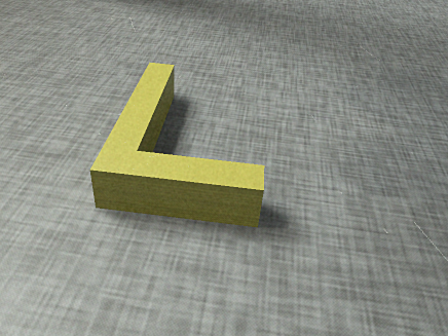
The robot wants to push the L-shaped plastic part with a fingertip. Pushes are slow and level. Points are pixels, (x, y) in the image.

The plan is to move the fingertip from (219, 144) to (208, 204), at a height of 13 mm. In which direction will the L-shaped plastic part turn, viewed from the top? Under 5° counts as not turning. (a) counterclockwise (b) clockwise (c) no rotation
b

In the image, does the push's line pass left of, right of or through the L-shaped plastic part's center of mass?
Right of it
